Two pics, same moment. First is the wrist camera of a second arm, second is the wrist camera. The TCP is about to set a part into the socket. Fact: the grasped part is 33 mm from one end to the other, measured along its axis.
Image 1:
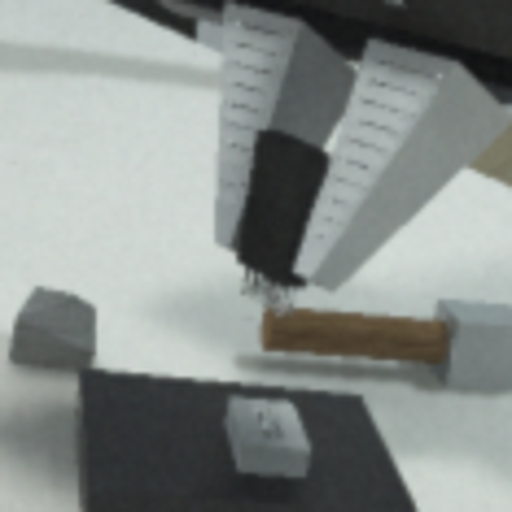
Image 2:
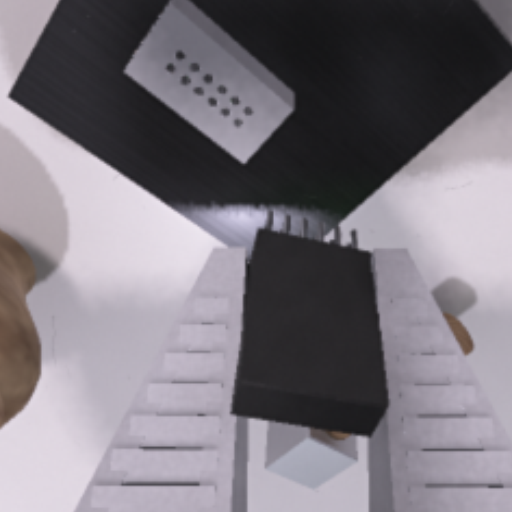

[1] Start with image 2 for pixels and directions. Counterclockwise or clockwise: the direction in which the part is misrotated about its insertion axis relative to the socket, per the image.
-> counterclockwise

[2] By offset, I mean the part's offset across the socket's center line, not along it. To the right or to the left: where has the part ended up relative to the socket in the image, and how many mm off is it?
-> To the right, 18 mm

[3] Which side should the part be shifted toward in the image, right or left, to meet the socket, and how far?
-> Left, 18 mm

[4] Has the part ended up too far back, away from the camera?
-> Yes

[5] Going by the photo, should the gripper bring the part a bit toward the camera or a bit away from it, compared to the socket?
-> A bit toward the camera, 11 mm.

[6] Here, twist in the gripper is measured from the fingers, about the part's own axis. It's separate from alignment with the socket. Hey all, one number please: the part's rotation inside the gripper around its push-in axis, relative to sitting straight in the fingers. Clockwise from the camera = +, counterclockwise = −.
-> 13°

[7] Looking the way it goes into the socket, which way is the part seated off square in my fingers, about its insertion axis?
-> Clockwise

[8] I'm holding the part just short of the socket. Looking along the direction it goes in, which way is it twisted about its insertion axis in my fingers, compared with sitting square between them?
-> Clockwise
